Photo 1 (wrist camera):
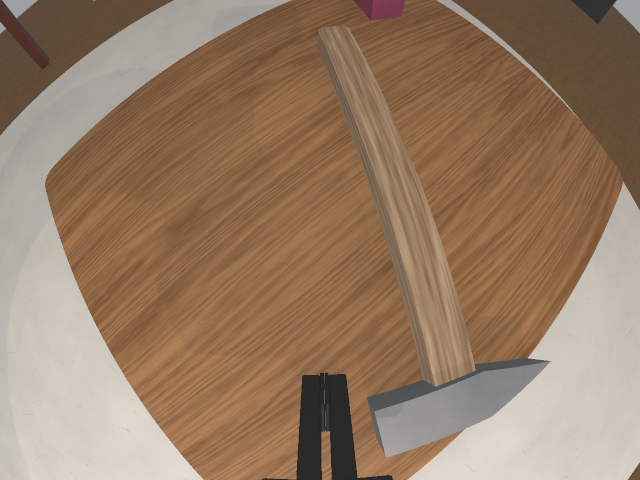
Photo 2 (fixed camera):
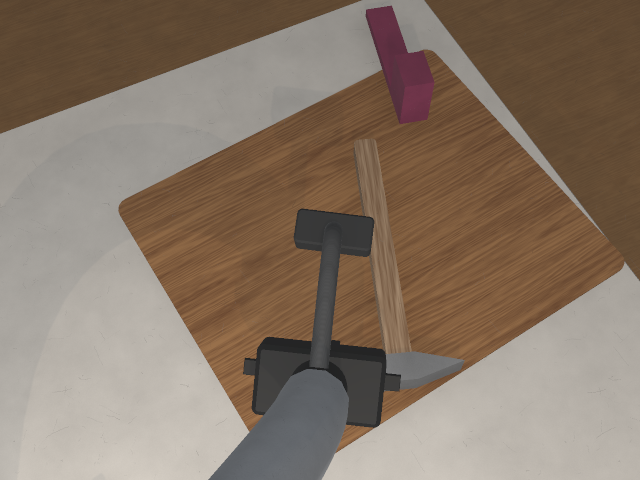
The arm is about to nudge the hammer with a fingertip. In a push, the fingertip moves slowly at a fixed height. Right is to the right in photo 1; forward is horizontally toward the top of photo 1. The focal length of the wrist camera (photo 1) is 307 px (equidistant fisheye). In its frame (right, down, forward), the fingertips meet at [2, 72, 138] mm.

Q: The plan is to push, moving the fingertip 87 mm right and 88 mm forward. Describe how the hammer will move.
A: It slides, and turns clockwise by about 40° (seen from above).

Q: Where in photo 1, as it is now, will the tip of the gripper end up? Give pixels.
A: [475, 215]
